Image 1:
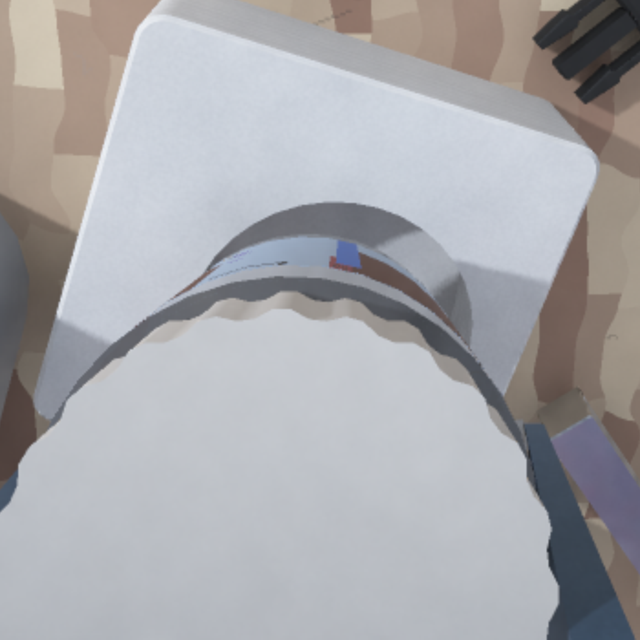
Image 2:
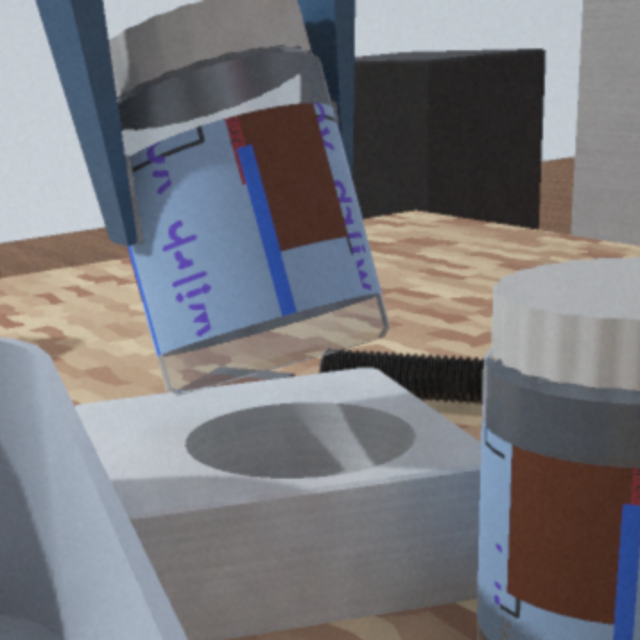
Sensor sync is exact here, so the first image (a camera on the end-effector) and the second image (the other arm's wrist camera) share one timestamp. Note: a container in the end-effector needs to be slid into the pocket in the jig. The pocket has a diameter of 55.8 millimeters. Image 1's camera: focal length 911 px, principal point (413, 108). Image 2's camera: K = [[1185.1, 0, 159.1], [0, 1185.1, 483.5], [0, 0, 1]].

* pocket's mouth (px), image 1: (332, 333)
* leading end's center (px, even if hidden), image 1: (307, 388)
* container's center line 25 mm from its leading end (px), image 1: (301, 429)
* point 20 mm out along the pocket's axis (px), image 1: (334, 393)
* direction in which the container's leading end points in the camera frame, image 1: [-0.08, 0.06, 0.99]
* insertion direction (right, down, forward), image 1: [-0.11, -0.29, 0.95]
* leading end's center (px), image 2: (279, 367)
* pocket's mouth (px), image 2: (298, 437)
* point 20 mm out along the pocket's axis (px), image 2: (296, 357)
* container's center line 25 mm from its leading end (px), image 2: (251, 264)
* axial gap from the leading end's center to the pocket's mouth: 18.6 mm
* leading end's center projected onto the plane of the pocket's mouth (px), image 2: (282, 441)
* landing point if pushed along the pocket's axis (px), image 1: (307, 333)
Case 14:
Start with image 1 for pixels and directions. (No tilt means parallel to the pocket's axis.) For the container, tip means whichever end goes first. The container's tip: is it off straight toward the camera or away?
Away, by 21°.
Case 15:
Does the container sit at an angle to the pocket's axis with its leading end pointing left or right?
right
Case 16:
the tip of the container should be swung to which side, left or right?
left
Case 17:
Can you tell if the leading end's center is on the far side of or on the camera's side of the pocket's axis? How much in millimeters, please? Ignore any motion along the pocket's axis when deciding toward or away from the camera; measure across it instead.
0.3 mm to the camera's side
